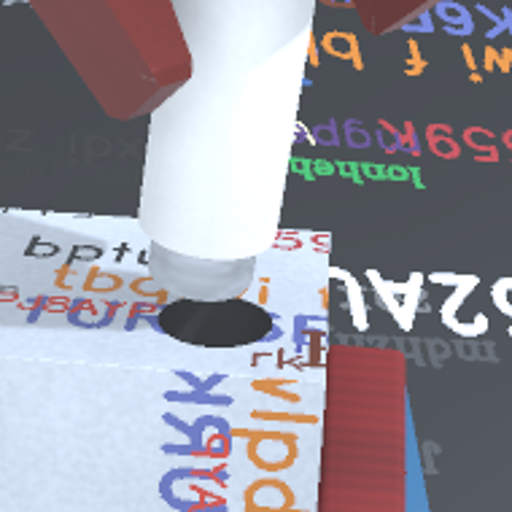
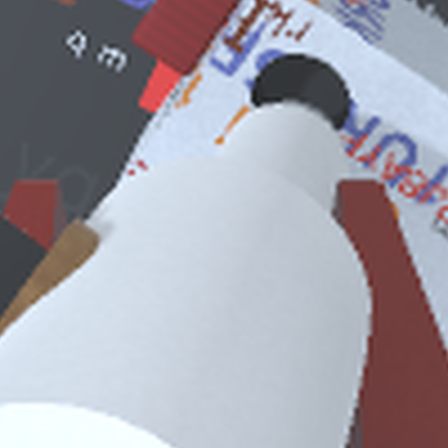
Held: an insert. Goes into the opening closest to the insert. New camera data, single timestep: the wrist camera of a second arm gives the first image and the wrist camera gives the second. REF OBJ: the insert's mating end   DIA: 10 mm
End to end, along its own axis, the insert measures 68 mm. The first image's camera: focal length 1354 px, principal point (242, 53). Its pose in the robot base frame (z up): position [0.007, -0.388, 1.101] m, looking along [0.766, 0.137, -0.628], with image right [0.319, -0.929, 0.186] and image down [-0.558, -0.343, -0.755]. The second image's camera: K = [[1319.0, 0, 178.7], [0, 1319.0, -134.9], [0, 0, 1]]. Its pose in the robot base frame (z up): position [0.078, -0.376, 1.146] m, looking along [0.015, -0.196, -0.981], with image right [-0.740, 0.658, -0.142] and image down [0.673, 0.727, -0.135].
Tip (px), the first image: (199, 274)
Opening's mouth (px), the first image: (215, 320)
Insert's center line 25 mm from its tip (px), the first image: (237, 24)
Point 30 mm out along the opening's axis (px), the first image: (230, 3)
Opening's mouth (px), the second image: (300, 99)
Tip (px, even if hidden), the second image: (294, 144)
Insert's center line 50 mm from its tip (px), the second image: (161, 422)
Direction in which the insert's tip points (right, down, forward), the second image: [0.27, -0.18, 0.95]
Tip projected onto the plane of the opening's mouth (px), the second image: (298, 131)
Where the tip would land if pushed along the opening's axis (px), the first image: (198, 303)

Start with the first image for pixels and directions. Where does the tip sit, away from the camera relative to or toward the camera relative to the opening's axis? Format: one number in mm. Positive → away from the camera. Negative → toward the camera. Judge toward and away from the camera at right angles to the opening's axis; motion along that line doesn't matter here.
3.4

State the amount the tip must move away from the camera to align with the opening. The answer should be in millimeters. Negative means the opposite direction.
-3.4

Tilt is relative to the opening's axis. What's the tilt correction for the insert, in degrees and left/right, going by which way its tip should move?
5° right

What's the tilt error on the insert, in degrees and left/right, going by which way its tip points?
5° left
